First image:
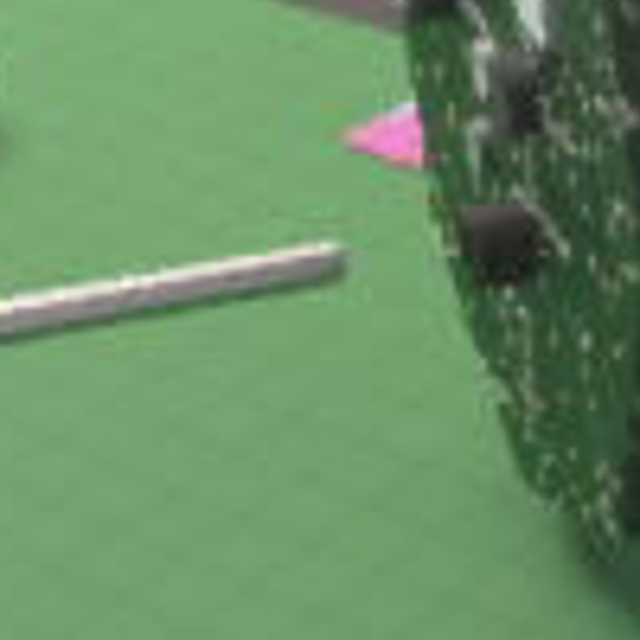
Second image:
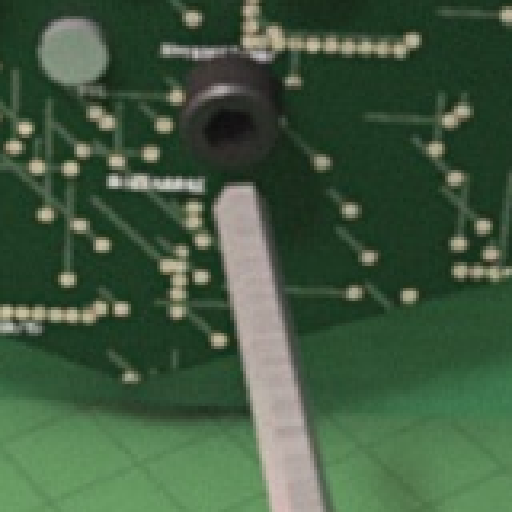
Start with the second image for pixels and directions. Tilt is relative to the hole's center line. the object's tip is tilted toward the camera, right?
no

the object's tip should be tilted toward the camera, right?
yes

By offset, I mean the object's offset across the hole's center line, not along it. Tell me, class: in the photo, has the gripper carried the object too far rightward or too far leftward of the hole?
It has carried it too far rightward.

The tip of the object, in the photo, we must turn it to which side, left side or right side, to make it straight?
right

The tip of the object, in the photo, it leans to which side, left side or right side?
left

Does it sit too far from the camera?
No.

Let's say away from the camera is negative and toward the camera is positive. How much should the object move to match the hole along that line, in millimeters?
-1 mm
